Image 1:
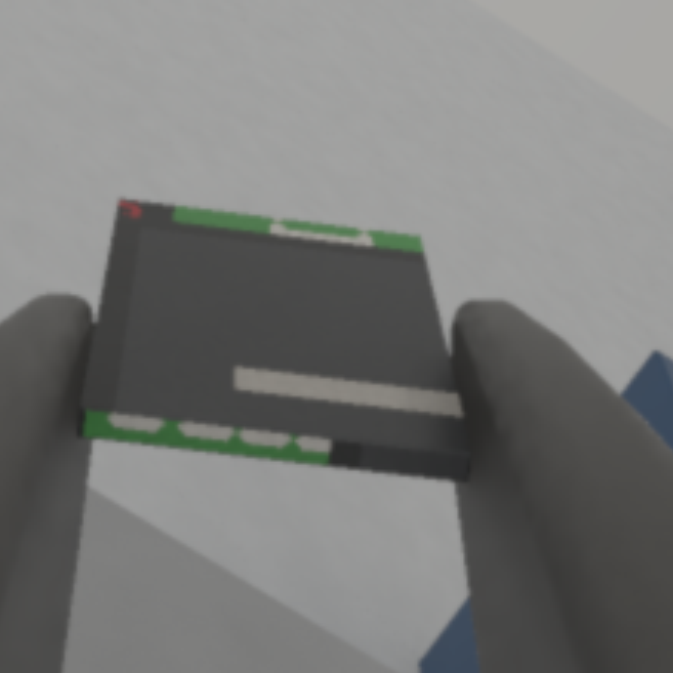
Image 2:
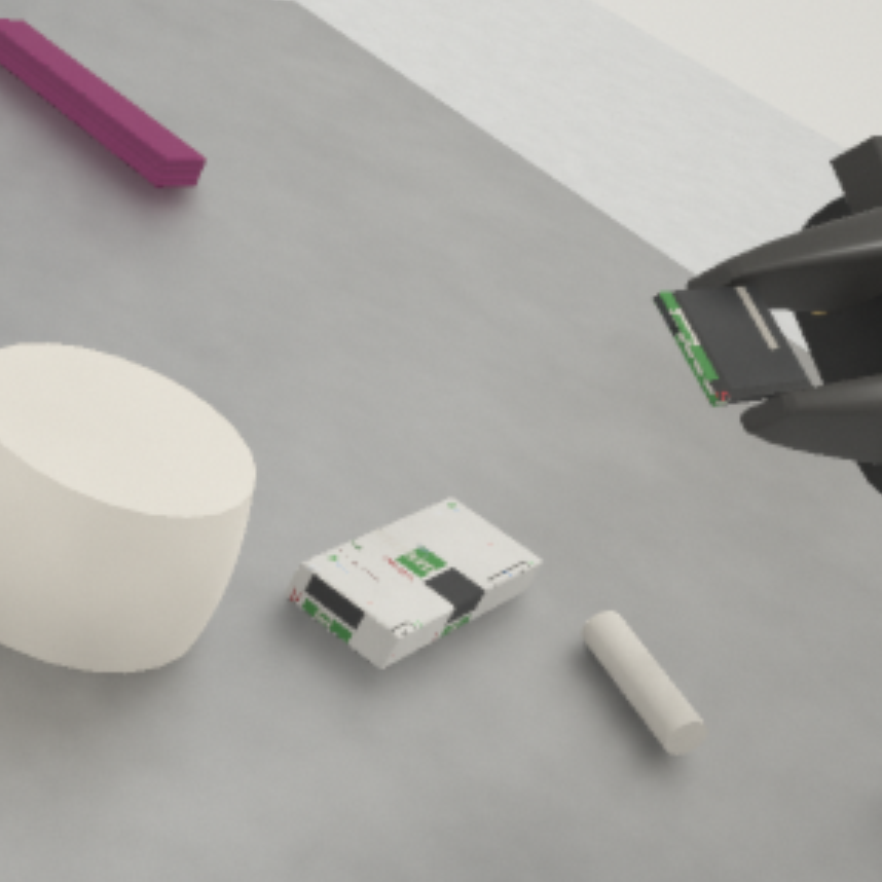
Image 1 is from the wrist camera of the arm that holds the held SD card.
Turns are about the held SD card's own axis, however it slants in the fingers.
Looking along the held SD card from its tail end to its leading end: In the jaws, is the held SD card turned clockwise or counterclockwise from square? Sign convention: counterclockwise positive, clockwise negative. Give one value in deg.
-7
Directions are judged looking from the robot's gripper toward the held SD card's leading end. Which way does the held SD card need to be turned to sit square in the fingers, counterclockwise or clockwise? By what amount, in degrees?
Counterclockwise, 7°
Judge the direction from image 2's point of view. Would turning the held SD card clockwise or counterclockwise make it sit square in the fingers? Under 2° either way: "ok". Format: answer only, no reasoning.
Clockwise
